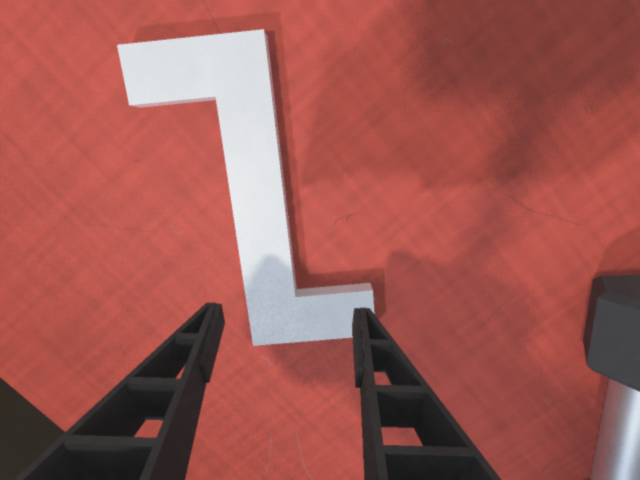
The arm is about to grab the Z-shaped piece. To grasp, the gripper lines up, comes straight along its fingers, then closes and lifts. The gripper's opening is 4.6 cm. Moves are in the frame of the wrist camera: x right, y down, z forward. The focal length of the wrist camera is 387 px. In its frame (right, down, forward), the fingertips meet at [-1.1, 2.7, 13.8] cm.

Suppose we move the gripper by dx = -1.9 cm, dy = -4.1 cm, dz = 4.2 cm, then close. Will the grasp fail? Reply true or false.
false
